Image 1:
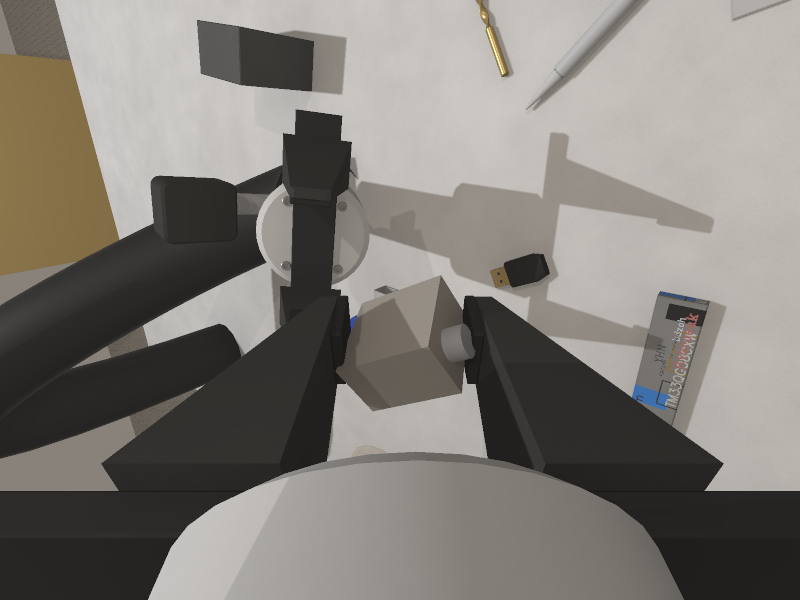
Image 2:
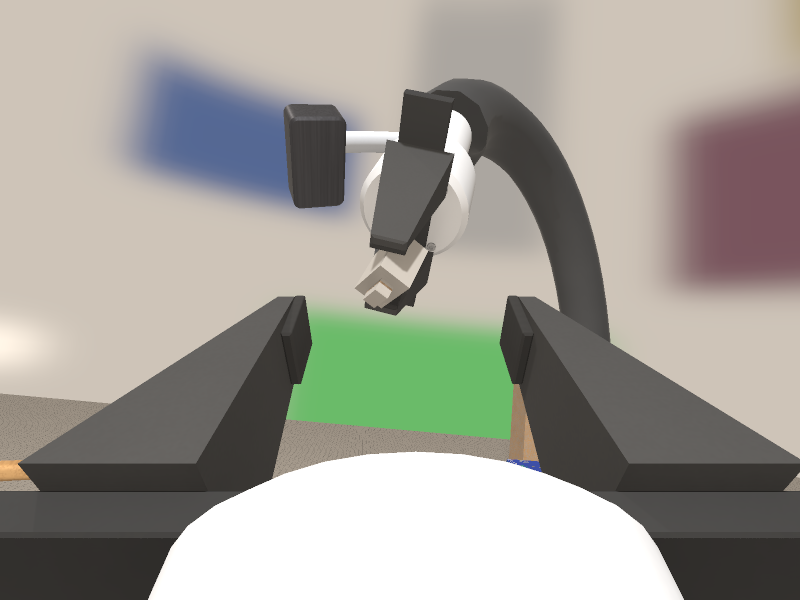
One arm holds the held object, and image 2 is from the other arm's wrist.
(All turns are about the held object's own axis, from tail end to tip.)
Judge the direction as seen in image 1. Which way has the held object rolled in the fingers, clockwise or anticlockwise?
anticlockwise
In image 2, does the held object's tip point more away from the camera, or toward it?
toward
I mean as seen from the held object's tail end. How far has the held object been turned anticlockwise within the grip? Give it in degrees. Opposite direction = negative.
31
